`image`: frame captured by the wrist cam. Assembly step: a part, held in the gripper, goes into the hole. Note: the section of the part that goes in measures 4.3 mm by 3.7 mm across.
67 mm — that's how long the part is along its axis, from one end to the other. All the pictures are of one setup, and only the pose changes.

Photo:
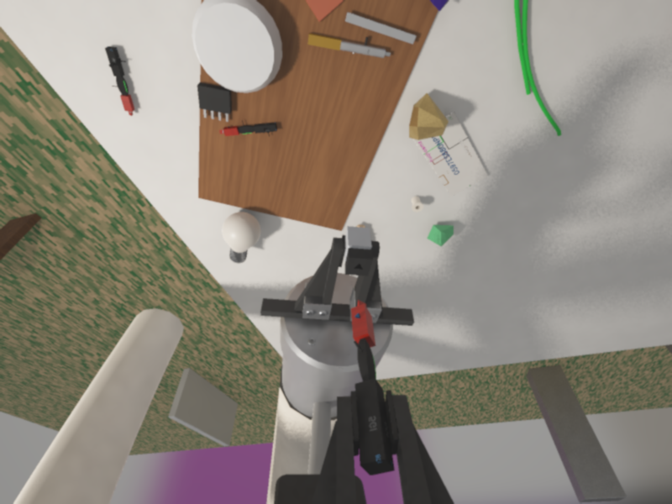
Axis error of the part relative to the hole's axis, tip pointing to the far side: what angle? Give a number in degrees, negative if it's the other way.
12

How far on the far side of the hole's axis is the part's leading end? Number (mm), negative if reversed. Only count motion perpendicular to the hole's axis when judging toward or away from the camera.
4

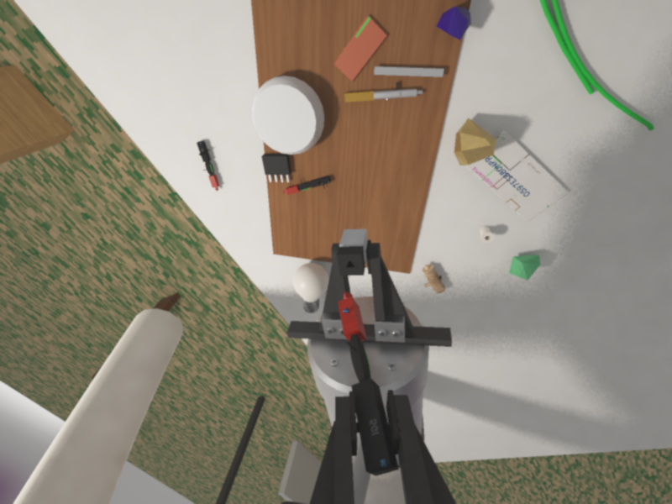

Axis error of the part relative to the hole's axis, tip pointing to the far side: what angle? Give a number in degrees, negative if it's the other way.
-4

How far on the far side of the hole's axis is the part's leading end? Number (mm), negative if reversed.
4

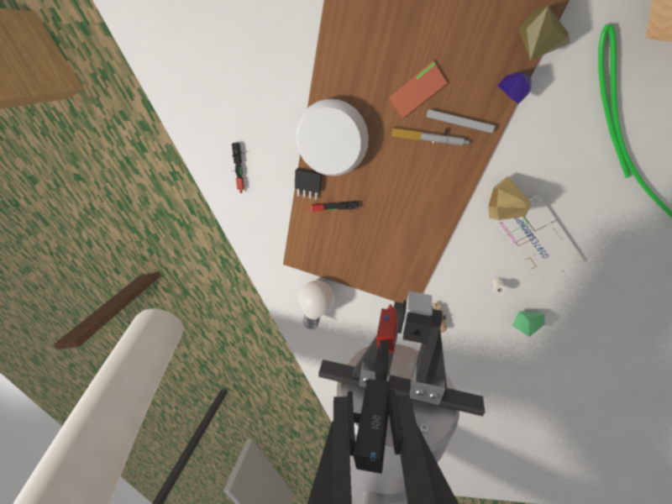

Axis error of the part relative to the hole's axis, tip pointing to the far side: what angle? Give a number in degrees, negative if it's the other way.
0

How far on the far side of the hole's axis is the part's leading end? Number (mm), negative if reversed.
-15

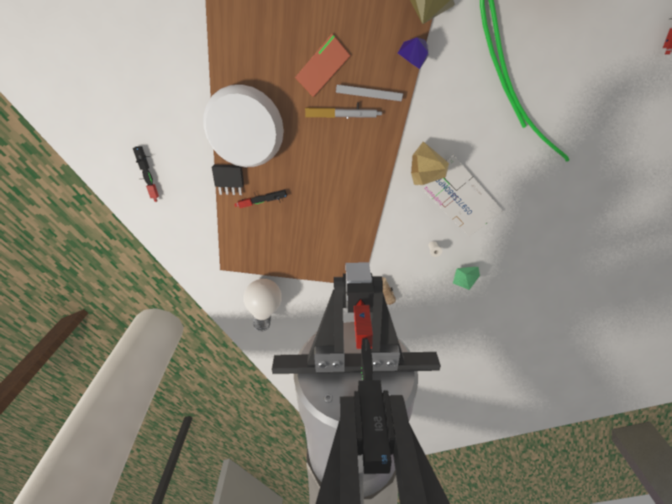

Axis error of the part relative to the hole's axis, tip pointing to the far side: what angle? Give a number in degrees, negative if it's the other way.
0

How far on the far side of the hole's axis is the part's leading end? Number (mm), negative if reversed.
0

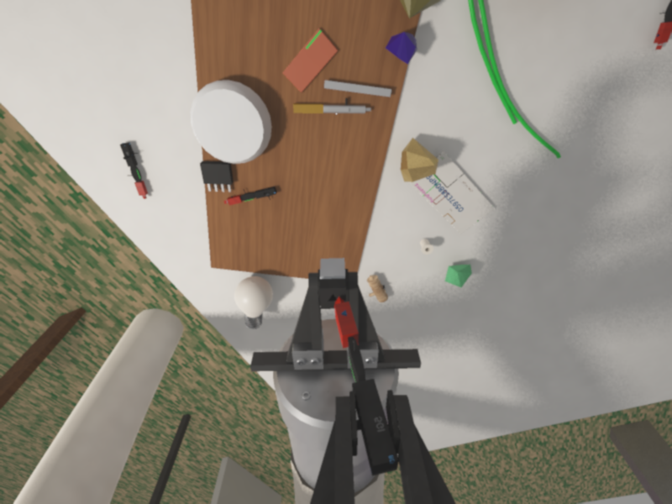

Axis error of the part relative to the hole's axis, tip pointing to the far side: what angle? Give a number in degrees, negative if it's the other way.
-4

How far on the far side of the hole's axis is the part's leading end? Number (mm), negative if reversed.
0

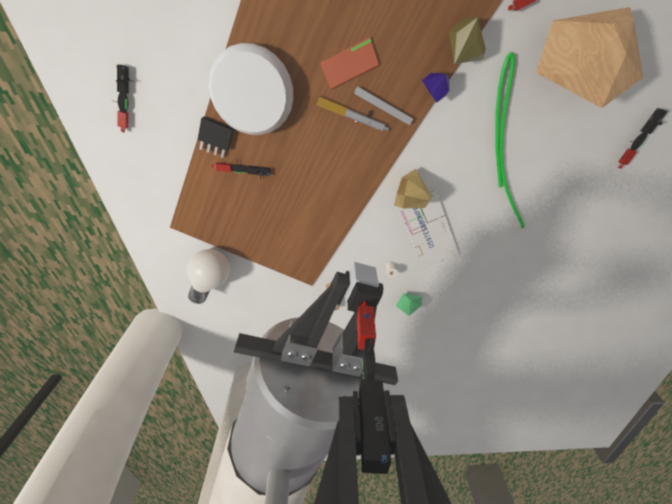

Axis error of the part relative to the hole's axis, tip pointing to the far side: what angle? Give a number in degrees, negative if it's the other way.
1

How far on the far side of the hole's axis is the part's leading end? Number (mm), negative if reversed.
0

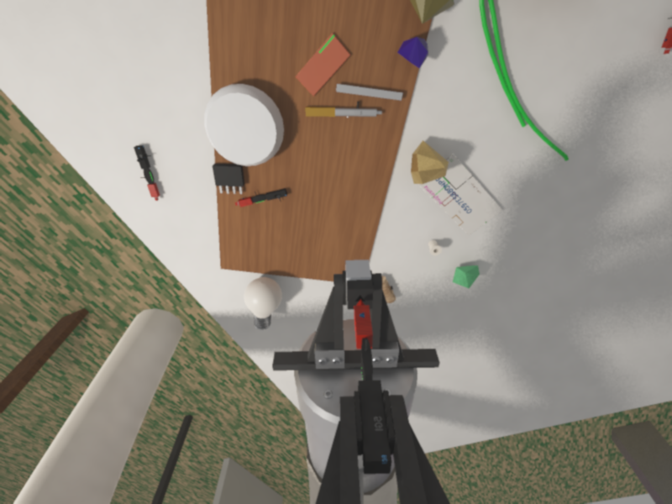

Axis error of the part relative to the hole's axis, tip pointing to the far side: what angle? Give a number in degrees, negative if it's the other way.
0

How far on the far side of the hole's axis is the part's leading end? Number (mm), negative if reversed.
0

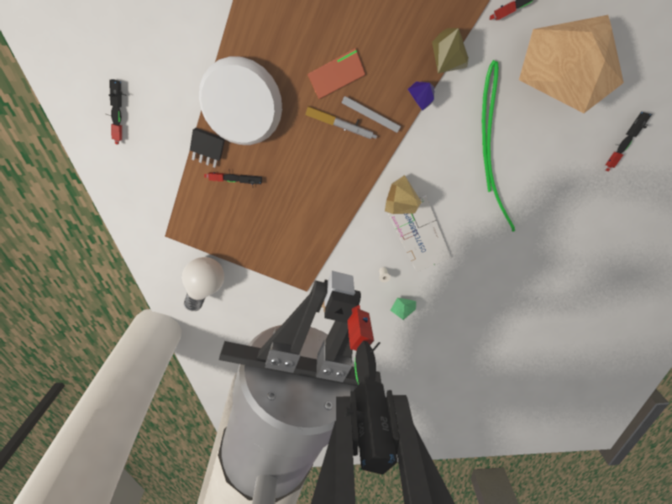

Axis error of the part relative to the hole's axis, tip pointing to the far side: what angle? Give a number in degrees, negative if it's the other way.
3

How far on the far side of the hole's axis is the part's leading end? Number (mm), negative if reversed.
-4
